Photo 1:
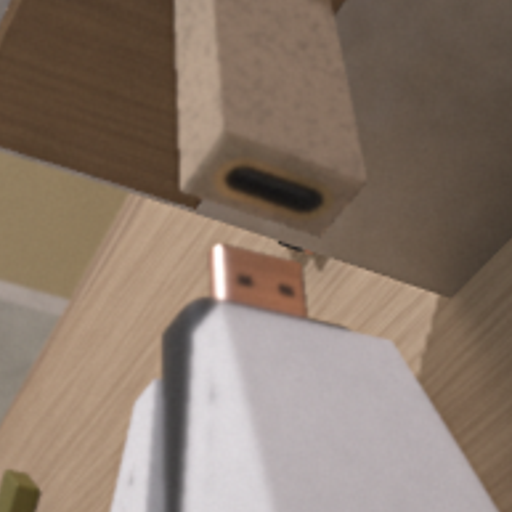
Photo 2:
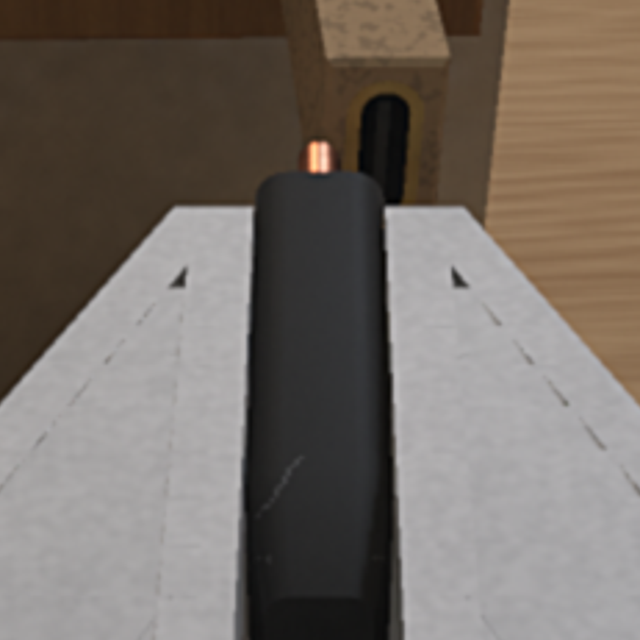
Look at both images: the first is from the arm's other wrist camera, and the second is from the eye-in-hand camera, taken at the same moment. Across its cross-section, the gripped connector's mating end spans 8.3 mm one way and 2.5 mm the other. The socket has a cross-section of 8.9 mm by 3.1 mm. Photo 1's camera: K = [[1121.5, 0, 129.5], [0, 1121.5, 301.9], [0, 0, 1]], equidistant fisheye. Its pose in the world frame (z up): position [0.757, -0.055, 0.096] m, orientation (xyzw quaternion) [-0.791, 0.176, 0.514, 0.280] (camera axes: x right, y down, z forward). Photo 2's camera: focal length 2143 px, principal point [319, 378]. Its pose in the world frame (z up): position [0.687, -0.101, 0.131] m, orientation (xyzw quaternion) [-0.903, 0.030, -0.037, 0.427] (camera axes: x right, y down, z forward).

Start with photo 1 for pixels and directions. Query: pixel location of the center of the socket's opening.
[274, 189]
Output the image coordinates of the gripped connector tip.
[256, 259]
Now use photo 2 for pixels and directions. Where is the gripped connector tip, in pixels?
[319, 197]
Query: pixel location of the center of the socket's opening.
[382, 154]
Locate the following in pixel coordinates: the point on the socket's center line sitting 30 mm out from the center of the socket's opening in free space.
[449, 486]
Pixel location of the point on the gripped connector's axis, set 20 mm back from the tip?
[319, 429]
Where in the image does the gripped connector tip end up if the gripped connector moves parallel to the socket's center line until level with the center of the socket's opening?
[313, 160]
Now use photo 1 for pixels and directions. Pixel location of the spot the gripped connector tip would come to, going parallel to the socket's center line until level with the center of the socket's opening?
[252, 223]
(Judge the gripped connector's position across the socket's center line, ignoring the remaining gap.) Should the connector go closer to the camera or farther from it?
Closer
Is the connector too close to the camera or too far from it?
Too far
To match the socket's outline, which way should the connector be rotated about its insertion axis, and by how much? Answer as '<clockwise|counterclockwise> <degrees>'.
clockwise 3
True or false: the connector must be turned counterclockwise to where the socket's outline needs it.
False
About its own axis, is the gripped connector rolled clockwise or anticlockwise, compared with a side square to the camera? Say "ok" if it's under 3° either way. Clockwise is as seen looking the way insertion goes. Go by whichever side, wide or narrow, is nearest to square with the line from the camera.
clockwise
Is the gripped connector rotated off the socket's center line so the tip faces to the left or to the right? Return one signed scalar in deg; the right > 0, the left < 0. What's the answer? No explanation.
0
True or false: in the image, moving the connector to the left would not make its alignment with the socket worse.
False
